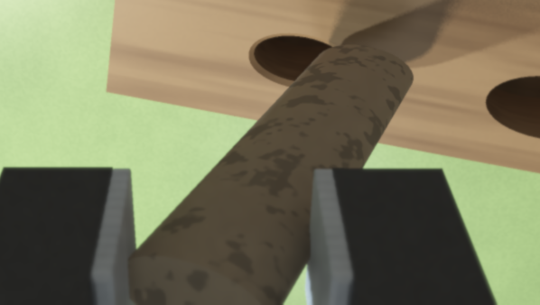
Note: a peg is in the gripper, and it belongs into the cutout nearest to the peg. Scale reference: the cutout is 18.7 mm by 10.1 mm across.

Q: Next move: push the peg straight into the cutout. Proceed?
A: No. Swing the peg's rear end 18° to the right and 8° further from the camera, pivoting on its tip. Twist it 9° clockwise, as seen from its rear end. Move the peg 11.9 mm to the left and 1.4 mm further from the camera. Then slide it straight in.
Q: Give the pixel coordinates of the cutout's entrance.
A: (300, 62)
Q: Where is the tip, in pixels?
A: (363, 70)
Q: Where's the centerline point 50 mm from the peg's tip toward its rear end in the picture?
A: (266, 199)
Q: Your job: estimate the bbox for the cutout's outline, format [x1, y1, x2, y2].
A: [253, 37, 347, 85]
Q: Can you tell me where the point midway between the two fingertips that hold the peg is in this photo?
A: (222, 230)
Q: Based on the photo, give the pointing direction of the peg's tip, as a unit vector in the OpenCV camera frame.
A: [0.41, -0.36, 0.84]
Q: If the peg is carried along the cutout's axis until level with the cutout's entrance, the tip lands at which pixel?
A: (361, 52)
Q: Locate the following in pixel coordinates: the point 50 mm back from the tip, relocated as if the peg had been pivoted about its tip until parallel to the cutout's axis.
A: (385, 250)
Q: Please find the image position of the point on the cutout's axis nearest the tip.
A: (299, 80)
